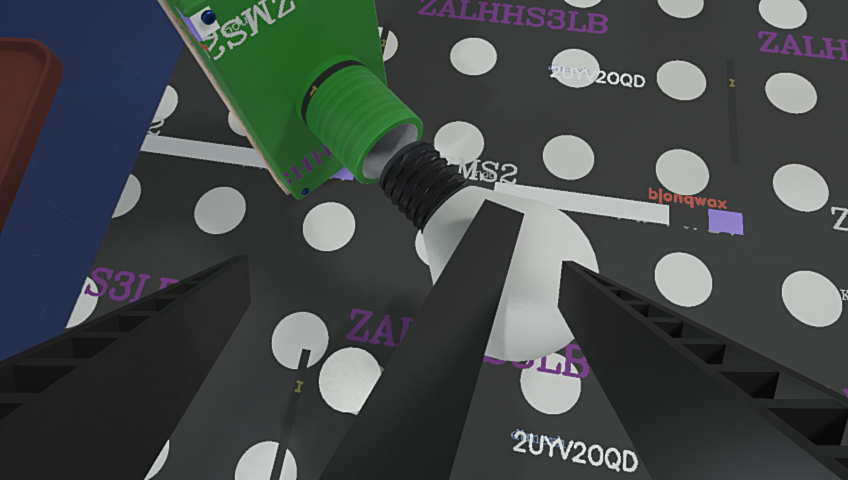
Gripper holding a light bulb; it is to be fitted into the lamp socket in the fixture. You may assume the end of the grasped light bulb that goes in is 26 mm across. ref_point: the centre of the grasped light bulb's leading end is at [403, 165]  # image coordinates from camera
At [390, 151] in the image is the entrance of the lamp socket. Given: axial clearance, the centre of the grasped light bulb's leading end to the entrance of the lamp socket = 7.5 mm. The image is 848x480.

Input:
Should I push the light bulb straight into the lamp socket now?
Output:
Yes. It's lined up and straight, so slide it straight in.
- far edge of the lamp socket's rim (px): [401, 162]
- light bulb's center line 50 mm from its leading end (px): [496, 260]
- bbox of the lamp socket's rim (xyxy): [362, 123, 417, 178]
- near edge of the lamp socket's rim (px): [378, 139]
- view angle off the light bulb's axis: 66.0°
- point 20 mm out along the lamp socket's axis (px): [425, 187]
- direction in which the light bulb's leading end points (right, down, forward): [-0.65, -0.70, 0.29]
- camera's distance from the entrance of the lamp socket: 19.7 cm
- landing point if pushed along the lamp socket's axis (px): [390, 152]
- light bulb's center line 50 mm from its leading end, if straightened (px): [496, 260]
